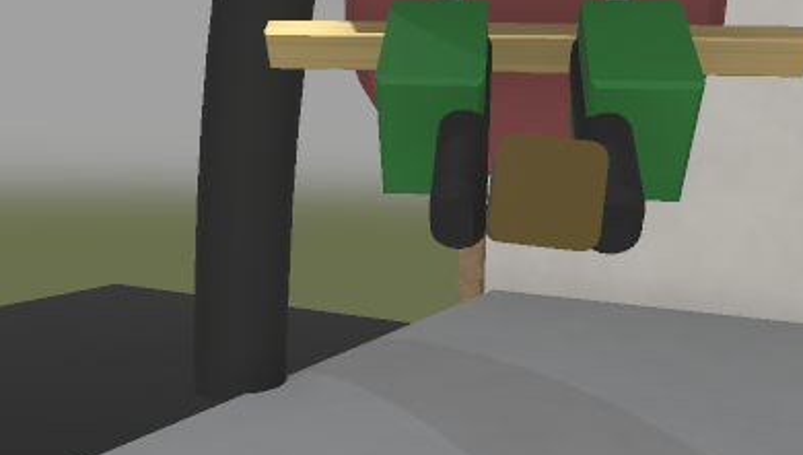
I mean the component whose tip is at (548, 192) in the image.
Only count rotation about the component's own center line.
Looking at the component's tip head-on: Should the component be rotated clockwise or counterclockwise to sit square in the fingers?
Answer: Counterclockwise
